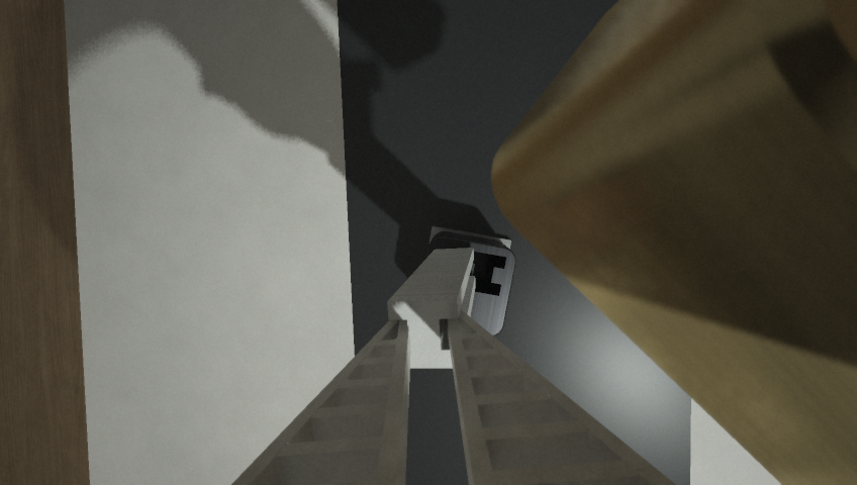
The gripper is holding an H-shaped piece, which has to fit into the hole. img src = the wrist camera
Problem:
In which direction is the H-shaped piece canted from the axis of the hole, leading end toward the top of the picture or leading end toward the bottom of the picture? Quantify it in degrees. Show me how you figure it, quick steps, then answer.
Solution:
Leading end at [455, 267]
50 mm back along its center line: [444, 290]
If it were straight, that would be at [455, 285]
The difference has a component of 5.3 px toward the bottom of the picture
At about 2.32 px/mm, that's 5.3 / 2.32 = 2.3 mm
Its rear end leans asin(2.3 / 50) = 3° that way, so its leading end points toward the top of the picture
Final answer: Up, 3 degrees
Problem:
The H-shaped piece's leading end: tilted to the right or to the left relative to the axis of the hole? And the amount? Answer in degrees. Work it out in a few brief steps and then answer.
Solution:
Leading end at [455, 267]
50 mm back along its center line: [444, 290]
If it were straight, that would be at [455, 285]
The difference has a component of 11.1 px to the left
At about 2.36 px/mm, that's 11.1 / 2.36 = 4.7 mm
Its rear end leans asin(4.7 / 50) = 5° that way, so its leading end points to the right
Final answer: Right, 5 degrees
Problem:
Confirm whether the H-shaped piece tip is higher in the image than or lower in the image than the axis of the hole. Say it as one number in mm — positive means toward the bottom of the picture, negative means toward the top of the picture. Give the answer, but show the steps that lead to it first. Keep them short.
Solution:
Leading end at [455, 267], hole at [483, 273]
Gap along the axis ≈ 3.3 mm
Pushed straight in, it lands at [455, 266]
Its miss has a component of 6.2 px toward the top of the picture
Scale that way ≈ 1.8 px/mm
Offset = 6.2 / 1.8 = 3.4 mm
Final answer: -3.4
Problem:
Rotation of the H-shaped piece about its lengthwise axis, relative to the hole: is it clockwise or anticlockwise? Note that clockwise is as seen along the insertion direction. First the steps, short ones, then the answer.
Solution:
Across its leading end, its midline runs from [435, 268] to [474, 266]
Matched to the hole, that would run from [436, 263] to [474, 271]
So it's rolled about 14° anticlockwise
Final answer: Anticlockwise
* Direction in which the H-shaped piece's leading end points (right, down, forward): [0.15, -0.14, 0.98]
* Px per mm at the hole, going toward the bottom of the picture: 1.8
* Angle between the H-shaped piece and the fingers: 11 degrees
